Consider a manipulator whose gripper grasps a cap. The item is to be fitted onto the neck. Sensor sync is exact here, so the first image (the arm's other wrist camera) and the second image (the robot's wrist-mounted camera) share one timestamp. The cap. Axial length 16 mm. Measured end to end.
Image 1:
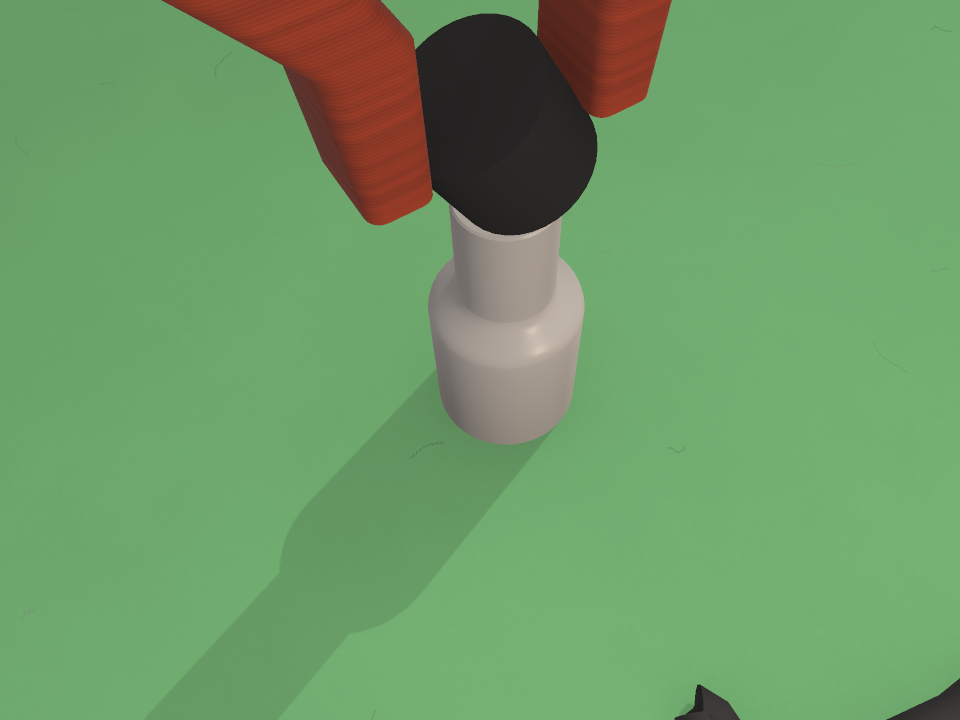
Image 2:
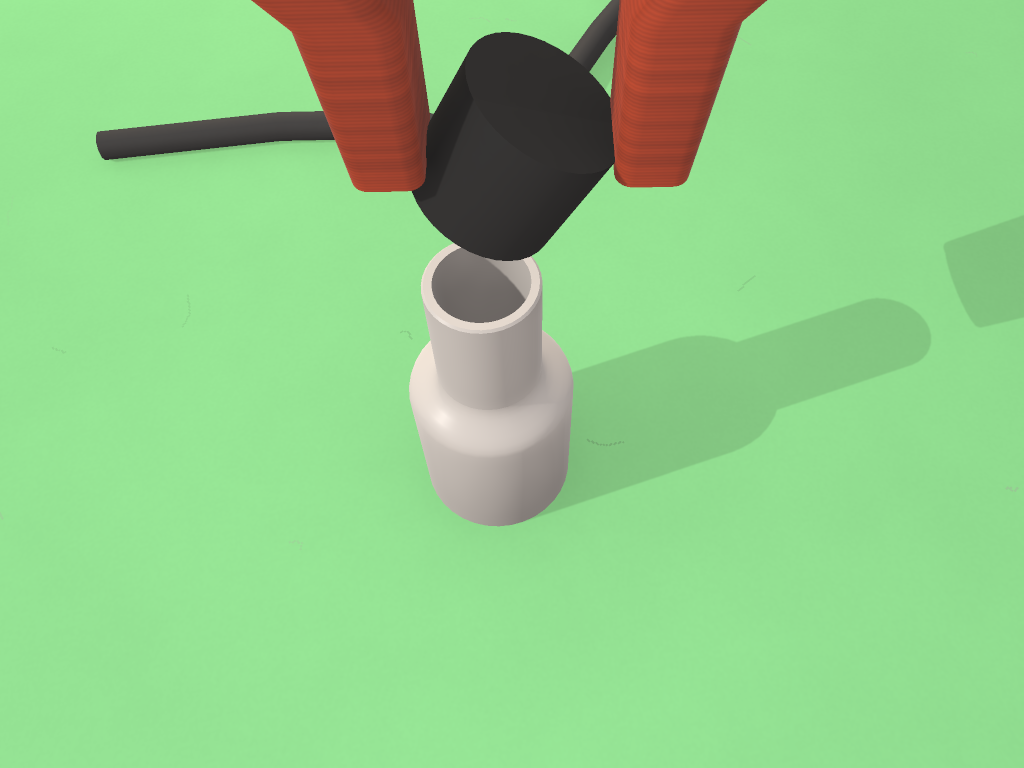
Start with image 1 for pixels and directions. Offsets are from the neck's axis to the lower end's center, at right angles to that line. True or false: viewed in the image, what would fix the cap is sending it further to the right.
False

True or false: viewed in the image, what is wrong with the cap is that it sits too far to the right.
True

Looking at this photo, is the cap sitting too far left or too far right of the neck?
It's sitting too far right.

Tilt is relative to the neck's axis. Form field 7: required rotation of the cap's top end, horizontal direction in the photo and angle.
Right, 24°

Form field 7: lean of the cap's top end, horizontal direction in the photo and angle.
Left, 24°

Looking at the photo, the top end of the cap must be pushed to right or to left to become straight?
right

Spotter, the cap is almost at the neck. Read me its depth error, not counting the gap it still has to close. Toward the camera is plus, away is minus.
+4 mm

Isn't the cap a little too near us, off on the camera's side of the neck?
Yes

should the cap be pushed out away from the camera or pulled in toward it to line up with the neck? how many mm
pushed out away from the camera, 4 mm

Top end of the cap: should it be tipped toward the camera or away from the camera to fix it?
away

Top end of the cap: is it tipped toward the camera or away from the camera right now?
toward
